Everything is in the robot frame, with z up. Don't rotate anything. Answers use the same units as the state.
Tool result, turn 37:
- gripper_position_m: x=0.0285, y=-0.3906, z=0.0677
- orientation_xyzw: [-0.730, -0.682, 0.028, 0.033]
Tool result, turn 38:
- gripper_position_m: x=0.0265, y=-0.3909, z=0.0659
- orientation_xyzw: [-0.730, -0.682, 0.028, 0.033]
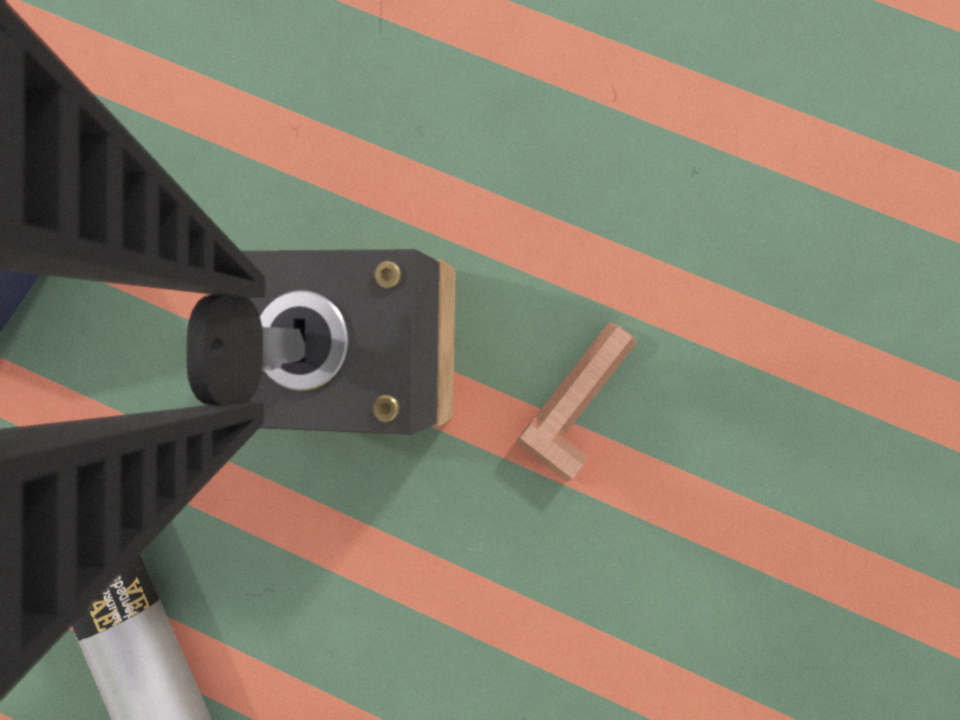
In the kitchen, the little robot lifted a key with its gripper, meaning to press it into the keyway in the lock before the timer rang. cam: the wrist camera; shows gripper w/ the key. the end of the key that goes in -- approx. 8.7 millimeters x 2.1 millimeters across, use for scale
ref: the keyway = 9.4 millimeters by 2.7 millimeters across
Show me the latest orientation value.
[-0.730, -0.682, 0.028, 0.033]
